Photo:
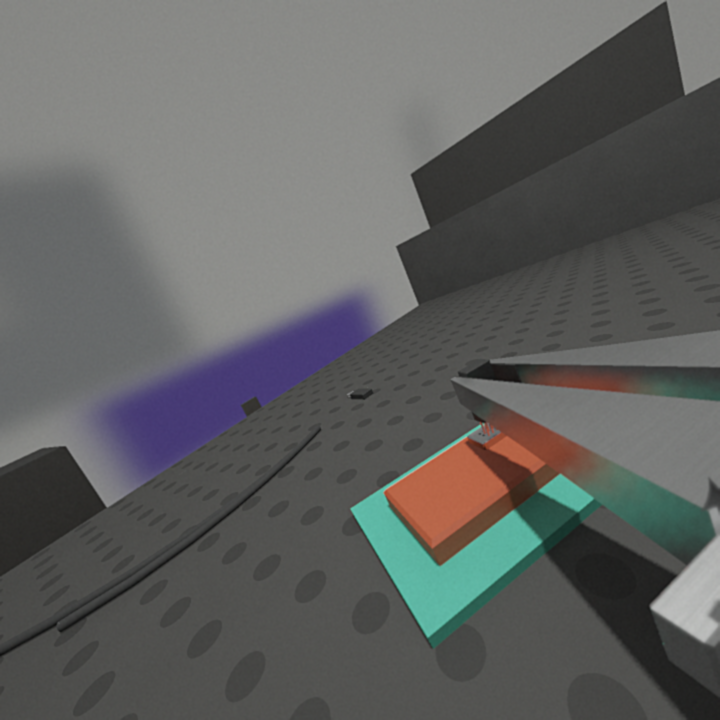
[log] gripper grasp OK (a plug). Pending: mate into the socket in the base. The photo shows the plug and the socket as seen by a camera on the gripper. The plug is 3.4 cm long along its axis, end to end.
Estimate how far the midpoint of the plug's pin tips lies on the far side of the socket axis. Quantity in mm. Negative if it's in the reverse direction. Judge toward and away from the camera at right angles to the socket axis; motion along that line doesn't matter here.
-4.0
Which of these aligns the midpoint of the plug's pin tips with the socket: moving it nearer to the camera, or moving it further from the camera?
Further
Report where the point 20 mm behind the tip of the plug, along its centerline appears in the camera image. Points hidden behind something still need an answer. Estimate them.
(482, 392)
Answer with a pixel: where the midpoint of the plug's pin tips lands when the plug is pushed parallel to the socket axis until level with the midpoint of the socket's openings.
(496, 432)
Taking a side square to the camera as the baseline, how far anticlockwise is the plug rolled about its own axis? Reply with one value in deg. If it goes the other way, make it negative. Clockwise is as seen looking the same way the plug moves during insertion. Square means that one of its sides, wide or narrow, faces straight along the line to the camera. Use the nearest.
35
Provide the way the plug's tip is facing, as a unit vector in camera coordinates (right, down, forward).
[0.38, 0.89, 0.23]
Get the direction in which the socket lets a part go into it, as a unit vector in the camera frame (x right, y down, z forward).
[0.40, 0.90, 0.19]
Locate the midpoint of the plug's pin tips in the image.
(494, 429)
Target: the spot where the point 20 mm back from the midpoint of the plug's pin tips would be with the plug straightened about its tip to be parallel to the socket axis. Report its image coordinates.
(481, 392)
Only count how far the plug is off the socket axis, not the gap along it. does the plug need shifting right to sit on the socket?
no
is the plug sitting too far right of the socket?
yes
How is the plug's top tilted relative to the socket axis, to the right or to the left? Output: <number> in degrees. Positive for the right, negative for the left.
1
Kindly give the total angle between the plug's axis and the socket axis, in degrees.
3
